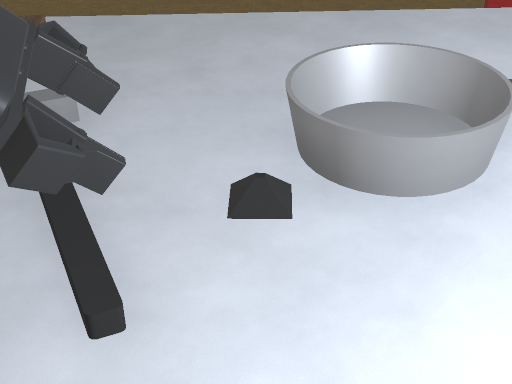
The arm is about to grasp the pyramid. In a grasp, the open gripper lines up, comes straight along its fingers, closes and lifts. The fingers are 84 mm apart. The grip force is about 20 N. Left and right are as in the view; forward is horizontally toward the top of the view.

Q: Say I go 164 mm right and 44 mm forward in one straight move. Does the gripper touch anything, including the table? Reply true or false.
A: false
